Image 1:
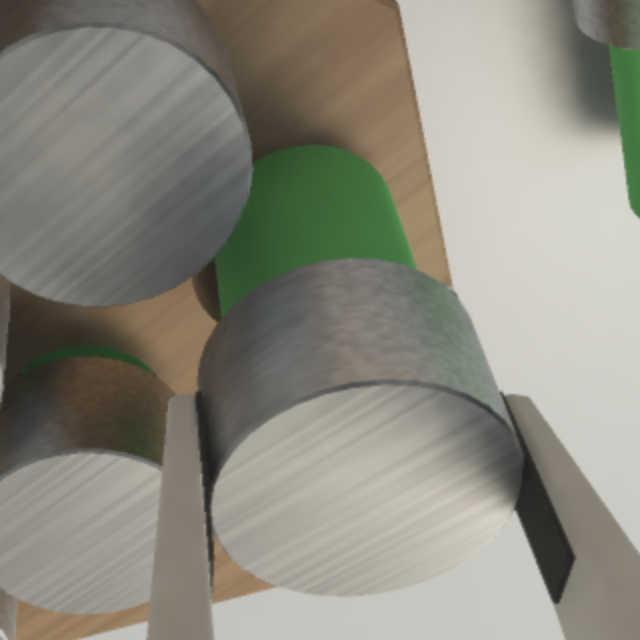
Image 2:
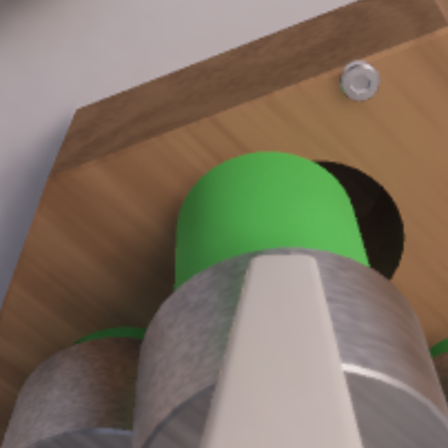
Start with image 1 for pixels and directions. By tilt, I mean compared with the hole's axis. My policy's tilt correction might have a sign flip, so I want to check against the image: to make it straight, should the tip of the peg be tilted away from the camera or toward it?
The tip should be tilted away from the camera.
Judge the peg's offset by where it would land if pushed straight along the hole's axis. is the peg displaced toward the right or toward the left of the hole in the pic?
toward the right
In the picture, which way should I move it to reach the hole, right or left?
left
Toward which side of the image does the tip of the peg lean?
Right
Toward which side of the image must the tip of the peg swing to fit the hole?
Left
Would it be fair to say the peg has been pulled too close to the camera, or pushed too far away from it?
pulled
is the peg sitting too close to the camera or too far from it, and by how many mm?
too close to the camera, 6.9 mm
